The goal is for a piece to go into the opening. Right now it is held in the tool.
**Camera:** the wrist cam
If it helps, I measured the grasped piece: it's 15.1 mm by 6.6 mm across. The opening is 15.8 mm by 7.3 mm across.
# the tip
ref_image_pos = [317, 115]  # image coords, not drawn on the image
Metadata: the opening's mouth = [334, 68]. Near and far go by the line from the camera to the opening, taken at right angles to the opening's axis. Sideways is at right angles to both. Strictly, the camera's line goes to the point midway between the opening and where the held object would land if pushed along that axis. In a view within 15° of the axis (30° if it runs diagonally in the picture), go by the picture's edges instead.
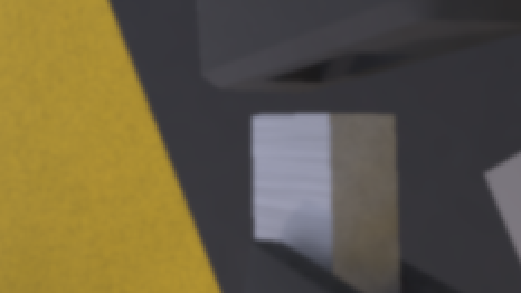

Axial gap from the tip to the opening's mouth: 5.5 mm
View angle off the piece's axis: 88 degrees
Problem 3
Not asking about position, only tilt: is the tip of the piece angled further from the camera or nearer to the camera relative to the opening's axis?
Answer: Nearer
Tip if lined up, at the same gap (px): [339, 115]
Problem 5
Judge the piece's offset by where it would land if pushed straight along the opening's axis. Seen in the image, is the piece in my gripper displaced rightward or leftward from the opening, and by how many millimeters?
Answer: Leftward, 2.0 mm
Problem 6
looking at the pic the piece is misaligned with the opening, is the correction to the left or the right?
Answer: to the right
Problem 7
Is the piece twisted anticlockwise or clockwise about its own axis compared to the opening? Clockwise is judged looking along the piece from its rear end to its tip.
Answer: Anticlockwise
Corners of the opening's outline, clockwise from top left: [261, 80], [349, 52], [420, 54], [321, 82]
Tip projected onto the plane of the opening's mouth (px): [313, 69]
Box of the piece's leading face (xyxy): [252, 113, 394, 117]
